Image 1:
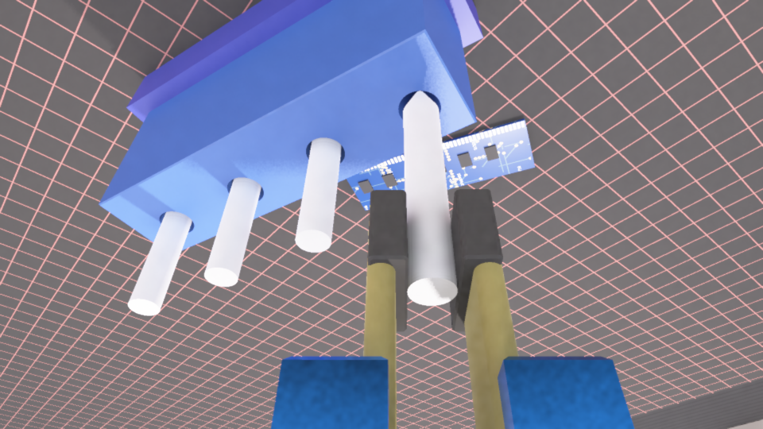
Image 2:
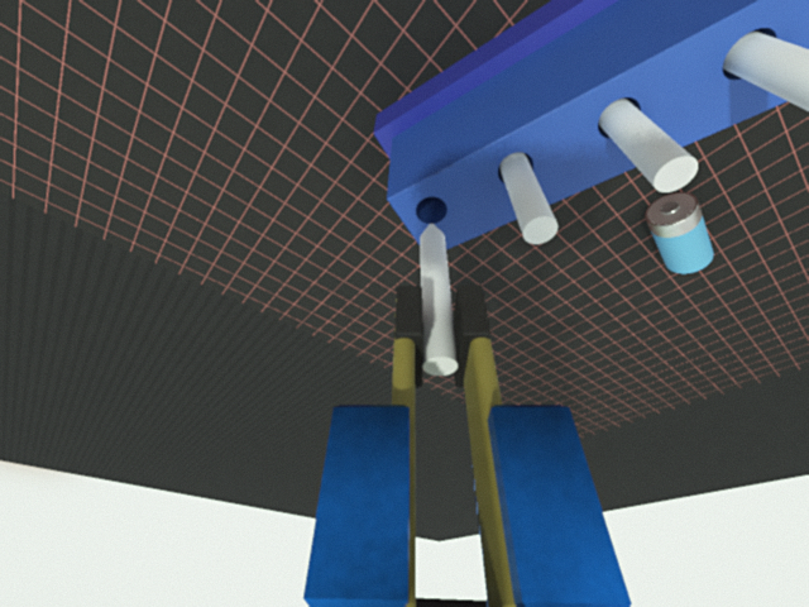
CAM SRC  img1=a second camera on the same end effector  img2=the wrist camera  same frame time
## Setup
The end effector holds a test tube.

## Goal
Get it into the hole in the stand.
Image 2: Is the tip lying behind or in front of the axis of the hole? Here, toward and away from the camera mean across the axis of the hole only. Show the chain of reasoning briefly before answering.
Image 2: tip at (431, 226), hole at (431, 210)
Image 1: tip at (419, 94), hole at (419, 108)
Let g be the gap along the axis, d the offset away from image 2's camera, and s the offset to the right in image 2
s ≈ -0.3 mm
In image 2 it looks 5.9 mm out along the axis: 0.55 g + 0.84 d = 5.9
In image 1 it looks -3.9 mm out along the axis: 0.58 g - 0.81 d = -3.9
Solving: g = 1.6 mm, d = 6.0 mm
Answer: behind
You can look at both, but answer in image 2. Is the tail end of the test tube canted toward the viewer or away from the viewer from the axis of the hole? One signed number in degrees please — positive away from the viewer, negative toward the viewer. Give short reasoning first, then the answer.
If it were straight, the test tube would be seen about 35° from end-on
It's seen about 35° from end-on
Its tail end leans 35 - 35 = 0°
Answer: 0
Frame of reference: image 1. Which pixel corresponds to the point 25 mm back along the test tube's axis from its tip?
(423, 152)
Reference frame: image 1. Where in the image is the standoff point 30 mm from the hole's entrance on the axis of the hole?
(424, 179)
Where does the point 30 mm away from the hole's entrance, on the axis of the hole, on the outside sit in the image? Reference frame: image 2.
(434, 260)
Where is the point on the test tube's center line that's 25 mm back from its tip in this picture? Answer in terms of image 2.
(434, 267)
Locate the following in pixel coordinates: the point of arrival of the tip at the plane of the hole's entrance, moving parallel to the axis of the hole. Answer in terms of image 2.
(431, 223)
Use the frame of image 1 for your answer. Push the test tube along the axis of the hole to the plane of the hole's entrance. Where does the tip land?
(419, 91)
